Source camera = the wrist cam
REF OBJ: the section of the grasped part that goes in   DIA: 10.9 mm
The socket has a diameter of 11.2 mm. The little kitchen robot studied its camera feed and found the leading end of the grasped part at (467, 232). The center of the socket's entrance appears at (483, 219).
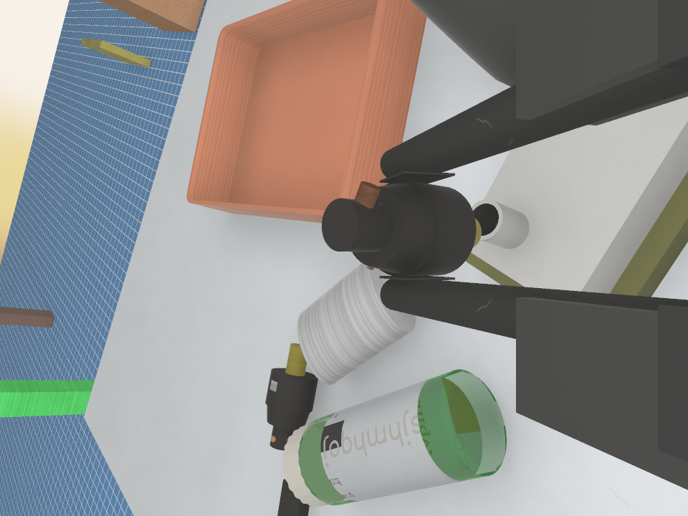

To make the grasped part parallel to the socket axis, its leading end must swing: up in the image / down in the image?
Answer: down

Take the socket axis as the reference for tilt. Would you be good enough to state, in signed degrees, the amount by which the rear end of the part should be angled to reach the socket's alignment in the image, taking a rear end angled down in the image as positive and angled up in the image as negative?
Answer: -8°

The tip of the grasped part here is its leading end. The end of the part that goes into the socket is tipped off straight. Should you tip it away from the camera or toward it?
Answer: toward

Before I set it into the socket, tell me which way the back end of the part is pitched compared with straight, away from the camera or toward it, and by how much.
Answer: Toward the camera by 4°

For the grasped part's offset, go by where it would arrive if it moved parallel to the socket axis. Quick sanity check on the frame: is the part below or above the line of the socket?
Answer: Below

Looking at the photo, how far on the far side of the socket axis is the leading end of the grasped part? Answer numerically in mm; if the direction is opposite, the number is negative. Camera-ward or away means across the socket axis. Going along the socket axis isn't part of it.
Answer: -4.5

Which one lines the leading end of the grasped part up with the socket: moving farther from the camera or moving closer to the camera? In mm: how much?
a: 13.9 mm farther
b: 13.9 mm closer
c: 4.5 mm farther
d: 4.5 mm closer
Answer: c
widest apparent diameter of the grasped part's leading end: 32 px
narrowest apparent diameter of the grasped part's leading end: 28 px
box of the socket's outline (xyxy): [469, 203, 498, 235]
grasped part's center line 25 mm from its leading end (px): (419, 229)
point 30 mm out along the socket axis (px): (430, 199)
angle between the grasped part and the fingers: 63 degrees
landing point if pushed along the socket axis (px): (488, 239)
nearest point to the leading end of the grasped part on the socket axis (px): (463, 211)
